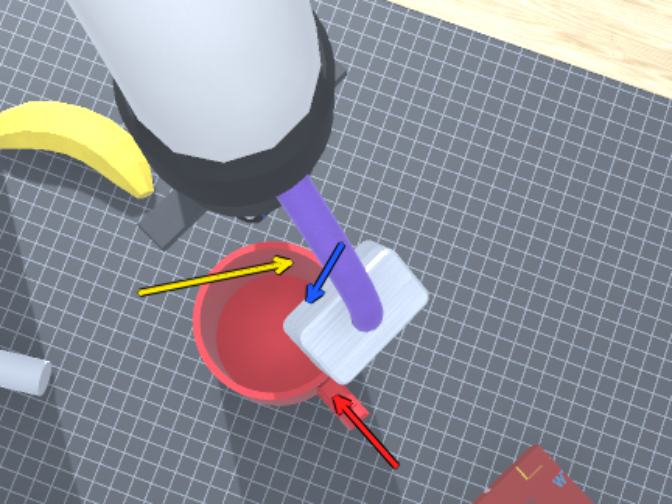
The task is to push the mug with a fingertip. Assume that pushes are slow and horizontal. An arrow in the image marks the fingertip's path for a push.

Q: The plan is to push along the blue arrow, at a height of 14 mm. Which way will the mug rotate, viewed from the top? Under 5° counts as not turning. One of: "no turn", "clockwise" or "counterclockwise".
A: no turn
